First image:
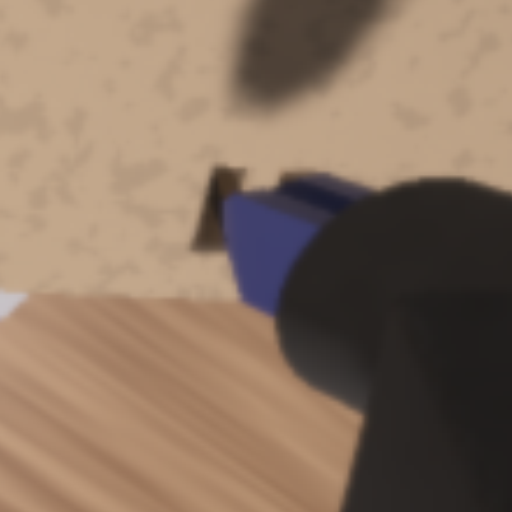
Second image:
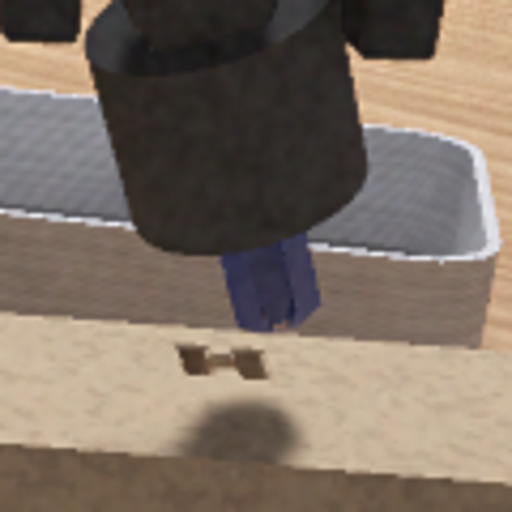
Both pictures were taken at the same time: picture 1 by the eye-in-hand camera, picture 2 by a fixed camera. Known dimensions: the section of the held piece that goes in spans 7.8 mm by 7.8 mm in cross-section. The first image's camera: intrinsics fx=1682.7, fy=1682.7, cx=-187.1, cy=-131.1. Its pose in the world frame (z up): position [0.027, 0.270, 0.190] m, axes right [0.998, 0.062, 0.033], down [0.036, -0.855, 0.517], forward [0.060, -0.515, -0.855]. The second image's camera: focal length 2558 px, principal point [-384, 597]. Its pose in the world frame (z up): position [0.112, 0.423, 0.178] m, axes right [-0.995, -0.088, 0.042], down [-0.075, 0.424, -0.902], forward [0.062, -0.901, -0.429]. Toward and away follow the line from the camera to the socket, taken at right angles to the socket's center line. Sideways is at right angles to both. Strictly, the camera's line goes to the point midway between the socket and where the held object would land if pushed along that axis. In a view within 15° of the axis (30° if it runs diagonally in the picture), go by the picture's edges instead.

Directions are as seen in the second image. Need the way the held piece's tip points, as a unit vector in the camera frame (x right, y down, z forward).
[0.34, 0.59, 0.73]

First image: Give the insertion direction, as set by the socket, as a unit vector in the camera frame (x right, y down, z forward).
[-0.03, -0.52, 0.86]

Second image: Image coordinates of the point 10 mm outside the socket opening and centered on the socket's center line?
[238, 263]

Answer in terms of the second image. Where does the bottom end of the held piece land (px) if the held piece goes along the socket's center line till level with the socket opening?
[268, 382]

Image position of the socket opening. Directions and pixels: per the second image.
[223, 361]

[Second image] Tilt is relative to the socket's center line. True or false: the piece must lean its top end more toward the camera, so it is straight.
False

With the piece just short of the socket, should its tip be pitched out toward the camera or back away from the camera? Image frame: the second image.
Out toward the camera

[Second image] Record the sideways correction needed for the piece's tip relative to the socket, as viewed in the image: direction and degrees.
Left, 15°

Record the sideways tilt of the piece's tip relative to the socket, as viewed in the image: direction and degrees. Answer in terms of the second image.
Right, 15°

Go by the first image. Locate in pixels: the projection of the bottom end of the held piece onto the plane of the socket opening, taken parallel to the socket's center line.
[221, 161]

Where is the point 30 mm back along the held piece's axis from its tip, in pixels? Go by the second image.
[224, 85]

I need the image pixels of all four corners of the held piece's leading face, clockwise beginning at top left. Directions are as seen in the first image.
[222, 202], [259, 192], [262, 236], [225, 246]

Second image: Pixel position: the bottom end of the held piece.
[278, 318]

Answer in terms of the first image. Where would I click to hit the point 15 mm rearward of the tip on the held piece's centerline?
[389, 280]

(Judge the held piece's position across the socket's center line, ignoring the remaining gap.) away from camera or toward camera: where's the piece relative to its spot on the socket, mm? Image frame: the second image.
toward camera, 4.3 mm

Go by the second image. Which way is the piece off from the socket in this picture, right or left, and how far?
Right, 4.5 mm

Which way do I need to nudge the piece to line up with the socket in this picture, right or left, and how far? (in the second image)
Left, 4.5 mm

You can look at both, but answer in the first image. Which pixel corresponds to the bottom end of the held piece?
[242, 219]

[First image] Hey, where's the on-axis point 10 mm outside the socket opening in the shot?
[290, 307]

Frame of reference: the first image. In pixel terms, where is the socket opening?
[255, 211]

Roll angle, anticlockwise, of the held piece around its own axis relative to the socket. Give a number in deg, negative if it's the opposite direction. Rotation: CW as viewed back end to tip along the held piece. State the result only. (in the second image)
5
